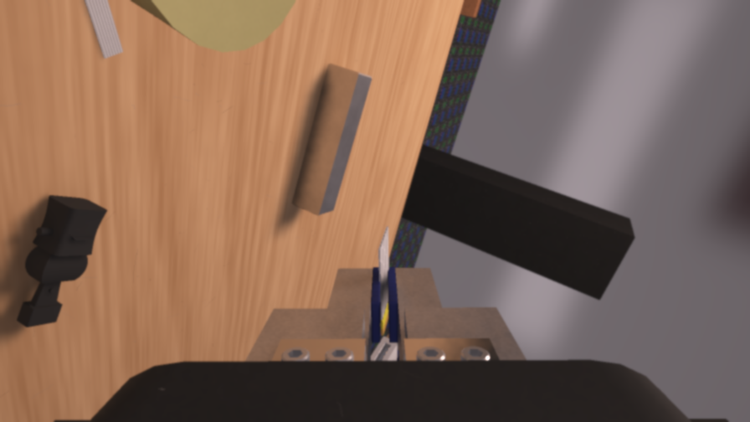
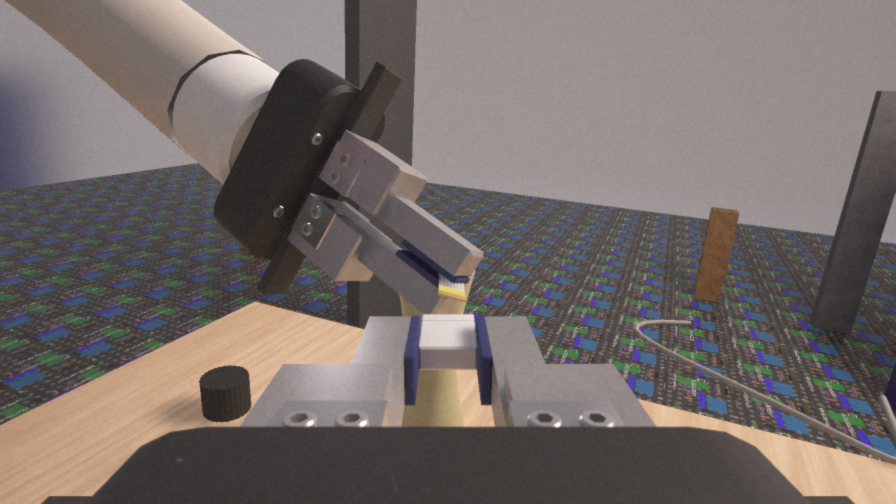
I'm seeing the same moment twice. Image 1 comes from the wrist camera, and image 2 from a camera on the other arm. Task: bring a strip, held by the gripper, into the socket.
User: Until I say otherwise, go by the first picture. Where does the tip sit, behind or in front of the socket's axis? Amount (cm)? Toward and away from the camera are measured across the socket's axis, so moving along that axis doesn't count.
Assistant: 0.05 cm behind
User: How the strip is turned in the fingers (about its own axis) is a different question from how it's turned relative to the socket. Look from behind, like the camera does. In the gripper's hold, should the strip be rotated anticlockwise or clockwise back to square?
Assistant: It should be rotated anticlockwise by 15 degrees.
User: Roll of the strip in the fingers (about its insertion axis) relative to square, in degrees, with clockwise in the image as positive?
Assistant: 15°
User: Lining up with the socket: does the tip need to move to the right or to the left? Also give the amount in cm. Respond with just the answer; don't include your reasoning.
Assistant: 0.17 cm left
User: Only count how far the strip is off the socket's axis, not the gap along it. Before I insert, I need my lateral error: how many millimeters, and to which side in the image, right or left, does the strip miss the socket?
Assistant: 1.7 mm, right
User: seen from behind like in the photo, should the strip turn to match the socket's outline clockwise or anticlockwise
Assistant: clockwise
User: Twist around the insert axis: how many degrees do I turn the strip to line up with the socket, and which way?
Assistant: 16°, clockwise
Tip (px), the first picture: [385, 324]
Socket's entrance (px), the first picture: [381, 354]
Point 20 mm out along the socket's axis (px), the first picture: [380, 327]
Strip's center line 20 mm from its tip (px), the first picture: [384, 290]
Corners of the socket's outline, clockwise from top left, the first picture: [385, 342], [390, 345], [376, 367], [371, 364]
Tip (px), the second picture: [451, 298]
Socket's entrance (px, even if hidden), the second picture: [447, 324]
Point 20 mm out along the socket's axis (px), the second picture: [447, 302]
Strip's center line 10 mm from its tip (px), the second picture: [451, 289]
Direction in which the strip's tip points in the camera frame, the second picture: [0.00, 0.22, -0.98]
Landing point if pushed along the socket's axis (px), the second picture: [452, 320]
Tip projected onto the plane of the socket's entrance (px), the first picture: [385, 353]
